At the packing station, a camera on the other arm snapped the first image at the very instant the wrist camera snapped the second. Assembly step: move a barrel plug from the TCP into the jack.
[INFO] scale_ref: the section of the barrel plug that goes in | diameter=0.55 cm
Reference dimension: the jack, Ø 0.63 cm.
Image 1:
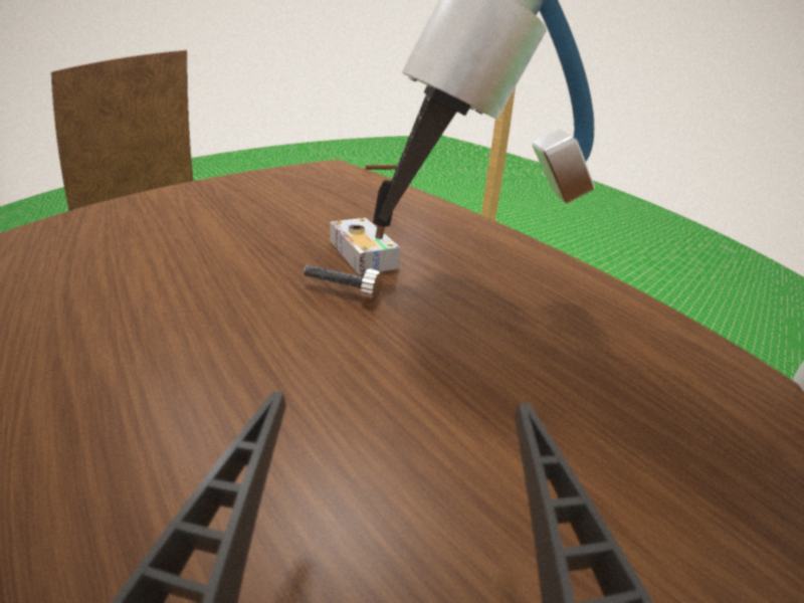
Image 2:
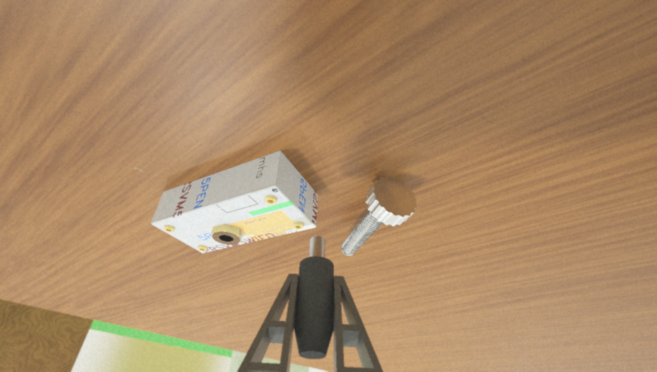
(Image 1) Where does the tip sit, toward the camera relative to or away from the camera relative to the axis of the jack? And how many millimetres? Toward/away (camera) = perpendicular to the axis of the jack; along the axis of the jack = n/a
toward, 40.8 mm

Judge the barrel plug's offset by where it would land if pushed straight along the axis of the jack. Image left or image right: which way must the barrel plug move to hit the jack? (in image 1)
Image left

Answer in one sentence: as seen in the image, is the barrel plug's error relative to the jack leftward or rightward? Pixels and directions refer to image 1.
Its error is rightward.
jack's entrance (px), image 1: (356, 227)
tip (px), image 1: (378, 238)
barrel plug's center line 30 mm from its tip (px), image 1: (386, 195)
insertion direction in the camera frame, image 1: [-0.08, 0.85, 0.52]
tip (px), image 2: (317, 238)
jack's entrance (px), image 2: (226, 238)
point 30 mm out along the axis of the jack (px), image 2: (209, 309)
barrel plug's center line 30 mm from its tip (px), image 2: (314, 321)
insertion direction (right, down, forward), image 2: [0.04, -0.81, 0.58]
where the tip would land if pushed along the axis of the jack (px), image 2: (318, 219)
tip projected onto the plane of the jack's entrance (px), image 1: (378, 250)

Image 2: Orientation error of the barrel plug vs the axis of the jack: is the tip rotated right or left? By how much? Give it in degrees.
right, 1°

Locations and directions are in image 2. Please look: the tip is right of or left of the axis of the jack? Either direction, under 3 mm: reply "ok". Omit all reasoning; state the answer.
right

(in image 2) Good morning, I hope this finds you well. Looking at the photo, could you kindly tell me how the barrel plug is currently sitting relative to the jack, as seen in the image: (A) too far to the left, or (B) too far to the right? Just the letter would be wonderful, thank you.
B
